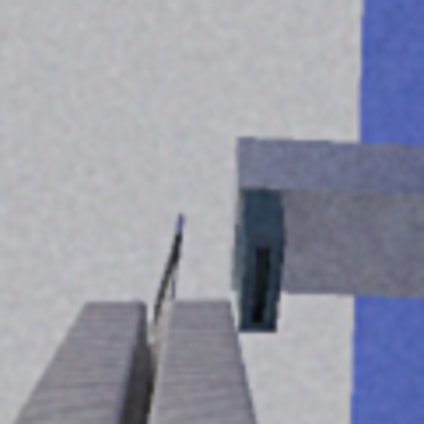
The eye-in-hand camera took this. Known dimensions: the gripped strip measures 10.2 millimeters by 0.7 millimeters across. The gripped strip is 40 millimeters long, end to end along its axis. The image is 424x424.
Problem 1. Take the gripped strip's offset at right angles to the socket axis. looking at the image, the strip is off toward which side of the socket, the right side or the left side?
the left side

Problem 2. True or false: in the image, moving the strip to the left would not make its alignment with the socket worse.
False

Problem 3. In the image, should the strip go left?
No

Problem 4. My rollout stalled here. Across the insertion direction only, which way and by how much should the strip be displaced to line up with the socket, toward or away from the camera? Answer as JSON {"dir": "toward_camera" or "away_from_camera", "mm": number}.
{"dir": "away_from_camera", "mm": 6.1}

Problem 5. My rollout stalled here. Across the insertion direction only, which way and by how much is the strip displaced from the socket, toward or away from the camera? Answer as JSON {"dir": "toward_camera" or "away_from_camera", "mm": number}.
{"dir": "toward_camera", "mm": 6.1}

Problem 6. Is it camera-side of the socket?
Yes.

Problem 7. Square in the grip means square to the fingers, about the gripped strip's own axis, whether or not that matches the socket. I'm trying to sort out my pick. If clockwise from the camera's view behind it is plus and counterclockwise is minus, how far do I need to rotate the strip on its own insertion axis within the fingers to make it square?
-17°

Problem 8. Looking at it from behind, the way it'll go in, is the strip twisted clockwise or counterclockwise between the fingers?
clockwise

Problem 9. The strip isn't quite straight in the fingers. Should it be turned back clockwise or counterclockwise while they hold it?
It should be turned back counterclockwise, 17 degrees.

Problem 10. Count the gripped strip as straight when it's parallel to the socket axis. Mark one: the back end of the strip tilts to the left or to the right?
left

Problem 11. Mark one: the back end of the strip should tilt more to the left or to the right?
right

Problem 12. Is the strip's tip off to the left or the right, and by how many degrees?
The right, 3°

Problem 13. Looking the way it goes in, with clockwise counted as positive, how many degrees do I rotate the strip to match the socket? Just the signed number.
-11

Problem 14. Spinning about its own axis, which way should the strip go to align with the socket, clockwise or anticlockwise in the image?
It should go anticlockwise.
